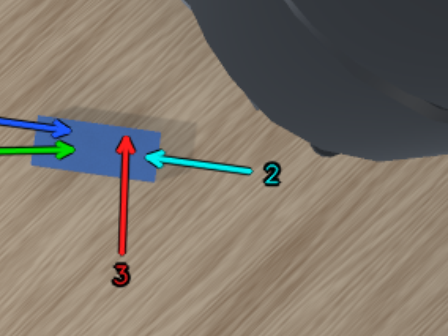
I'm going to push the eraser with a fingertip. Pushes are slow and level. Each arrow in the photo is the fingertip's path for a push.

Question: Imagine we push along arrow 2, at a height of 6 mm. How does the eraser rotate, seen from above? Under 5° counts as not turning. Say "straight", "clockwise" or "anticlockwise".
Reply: straight
